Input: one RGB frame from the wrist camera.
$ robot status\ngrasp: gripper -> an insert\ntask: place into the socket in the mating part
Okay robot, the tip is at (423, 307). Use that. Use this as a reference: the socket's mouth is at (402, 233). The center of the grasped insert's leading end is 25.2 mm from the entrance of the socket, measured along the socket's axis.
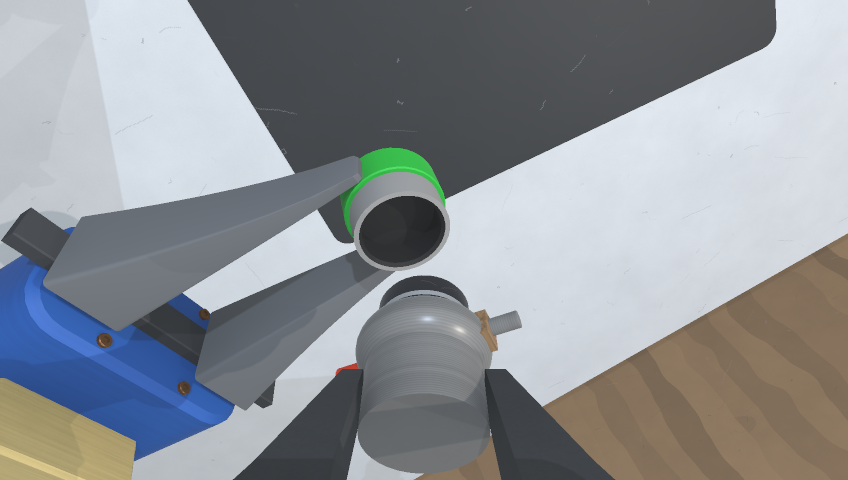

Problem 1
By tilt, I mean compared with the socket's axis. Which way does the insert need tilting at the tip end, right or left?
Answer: Left
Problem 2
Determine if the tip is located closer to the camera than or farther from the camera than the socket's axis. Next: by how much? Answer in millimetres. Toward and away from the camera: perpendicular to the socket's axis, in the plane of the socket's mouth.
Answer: 6.8 mm farther
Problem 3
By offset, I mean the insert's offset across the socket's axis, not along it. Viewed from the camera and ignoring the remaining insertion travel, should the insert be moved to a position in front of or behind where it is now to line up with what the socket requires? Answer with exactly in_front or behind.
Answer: in_front
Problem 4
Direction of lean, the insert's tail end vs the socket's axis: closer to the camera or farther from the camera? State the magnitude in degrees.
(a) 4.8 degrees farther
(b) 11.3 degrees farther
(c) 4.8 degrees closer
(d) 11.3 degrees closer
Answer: c
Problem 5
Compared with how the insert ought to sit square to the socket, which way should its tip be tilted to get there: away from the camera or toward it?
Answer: Toward it
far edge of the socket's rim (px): (412, 262)
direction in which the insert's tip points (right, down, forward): [0.00, -0.58, 0.81]
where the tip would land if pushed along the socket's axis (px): (405, 250)
